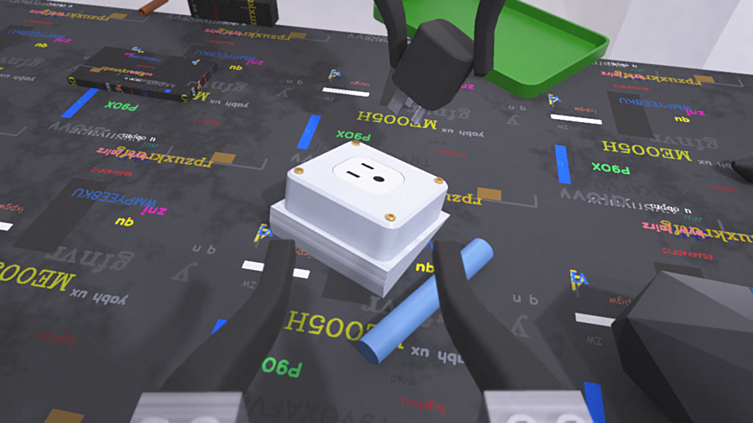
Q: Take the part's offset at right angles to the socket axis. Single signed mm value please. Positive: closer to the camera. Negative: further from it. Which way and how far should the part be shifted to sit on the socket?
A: 18
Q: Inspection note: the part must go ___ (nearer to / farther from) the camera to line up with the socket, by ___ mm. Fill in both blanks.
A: Nearer to, 18 mm
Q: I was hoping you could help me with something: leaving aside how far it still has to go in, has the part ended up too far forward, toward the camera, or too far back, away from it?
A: back
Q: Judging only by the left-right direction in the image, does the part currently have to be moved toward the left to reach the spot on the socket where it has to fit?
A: Yes
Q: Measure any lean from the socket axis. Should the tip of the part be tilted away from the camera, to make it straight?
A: No
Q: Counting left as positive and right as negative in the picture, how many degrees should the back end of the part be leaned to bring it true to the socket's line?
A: 16.0°
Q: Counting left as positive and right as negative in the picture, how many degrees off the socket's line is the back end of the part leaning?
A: -16.0°
